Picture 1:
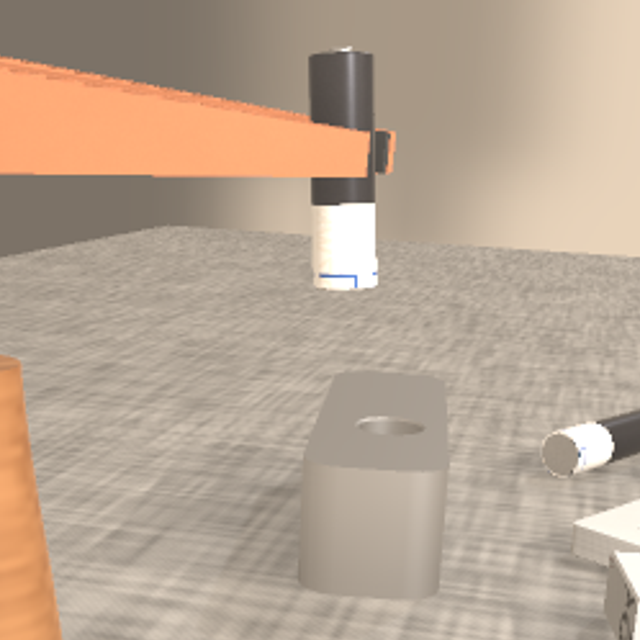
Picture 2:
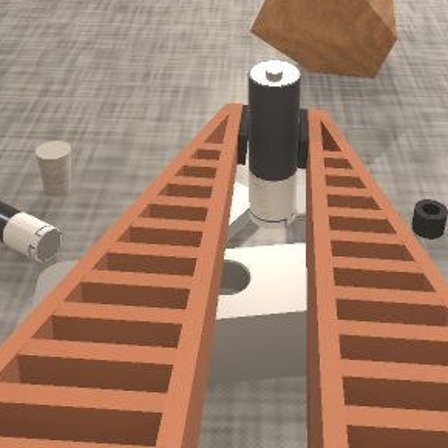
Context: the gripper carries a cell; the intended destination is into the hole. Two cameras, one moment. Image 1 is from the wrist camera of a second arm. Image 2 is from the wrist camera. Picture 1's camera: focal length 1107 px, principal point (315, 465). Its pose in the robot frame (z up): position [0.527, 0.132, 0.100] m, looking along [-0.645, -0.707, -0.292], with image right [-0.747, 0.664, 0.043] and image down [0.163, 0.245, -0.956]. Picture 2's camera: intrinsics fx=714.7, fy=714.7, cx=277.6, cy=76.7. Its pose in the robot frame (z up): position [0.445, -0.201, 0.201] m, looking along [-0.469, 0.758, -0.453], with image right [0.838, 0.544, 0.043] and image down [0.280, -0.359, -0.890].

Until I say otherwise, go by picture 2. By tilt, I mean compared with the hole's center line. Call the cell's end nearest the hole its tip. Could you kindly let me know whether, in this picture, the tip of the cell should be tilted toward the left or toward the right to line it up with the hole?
The tip should be tilted toward the left.
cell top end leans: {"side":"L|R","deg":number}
{"side":"L","deg":2}
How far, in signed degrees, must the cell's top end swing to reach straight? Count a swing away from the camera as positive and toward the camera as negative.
+4°
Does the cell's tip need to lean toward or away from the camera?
It needs to lean toward the camera.
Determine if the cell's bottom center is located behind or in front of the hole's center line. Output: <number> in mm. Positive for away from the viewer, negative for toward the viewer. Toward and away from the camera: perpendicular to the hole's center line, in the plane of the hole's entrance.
-10.1
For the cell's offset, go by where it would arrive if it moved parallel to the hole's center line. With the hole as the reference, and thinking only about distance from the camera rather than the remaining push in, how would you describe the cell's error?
Closer to the camera than the target
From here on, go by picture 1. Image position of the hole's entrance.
(390, 425)
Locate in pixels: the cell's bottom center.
(344, 287)
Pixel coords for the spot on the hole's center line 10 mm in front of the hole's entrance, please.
(393, 386)
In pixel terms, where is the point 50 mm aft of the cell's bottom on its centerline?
(341, 54)
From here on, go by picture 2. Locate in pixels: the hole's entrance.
(225, 276)
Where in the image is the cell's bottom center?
(272, 213)
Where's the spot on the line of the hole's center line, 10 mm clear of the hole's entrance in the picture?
(225, 254)
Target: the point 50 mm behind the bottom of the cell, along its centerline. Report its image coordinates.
(274, 73)
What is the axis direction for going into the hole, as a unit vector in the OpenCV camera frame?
[-0.04, 0.89, 0.45]
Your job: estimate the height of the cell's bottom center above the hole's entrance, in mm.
35.0 mm
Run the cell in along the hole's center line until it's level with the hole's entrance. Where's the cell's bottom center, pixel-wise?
(268, 299)
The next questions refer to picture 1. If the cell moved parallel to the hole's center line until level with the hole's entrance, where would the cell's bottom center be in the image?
(337, 435)
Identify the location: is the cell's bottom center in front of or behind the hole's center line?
in front
